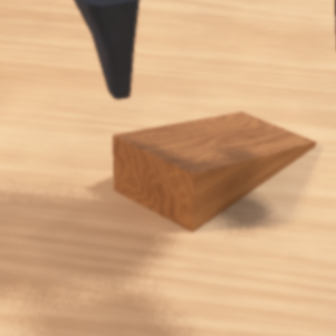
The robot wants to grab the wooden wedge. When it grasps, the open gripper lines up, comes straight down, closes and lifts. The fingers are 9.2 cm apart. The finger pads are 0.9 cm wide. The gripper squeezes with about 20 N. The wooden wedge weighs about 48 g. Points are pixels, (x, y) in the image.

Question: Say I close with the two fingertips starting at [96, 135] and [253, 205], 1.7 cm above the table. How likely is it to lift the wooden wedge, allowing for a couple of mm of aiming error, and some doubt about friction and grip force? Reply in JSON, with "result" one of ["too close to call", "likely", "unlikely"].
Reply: {"result": "likely"}
